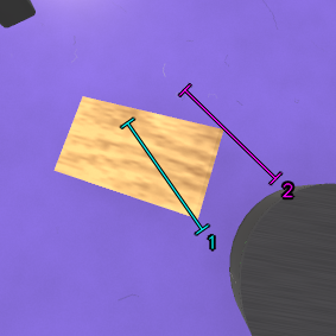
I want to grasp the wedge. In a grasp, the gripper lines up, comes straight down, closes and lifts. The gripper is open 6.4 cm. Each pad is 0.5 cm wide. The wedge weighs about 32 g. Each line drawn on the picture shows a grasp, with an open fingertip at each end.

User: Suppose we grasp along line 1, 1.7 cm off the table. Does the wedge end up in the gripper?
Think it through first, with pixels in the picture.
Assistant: Open fingertips: (127, 123) and (202, 229)
Way in: clear.
The fingers overlap it by 1.0 cm from their tips.
They meet a corner or a slope.
That's too steep for friction to hold.
Answer: No
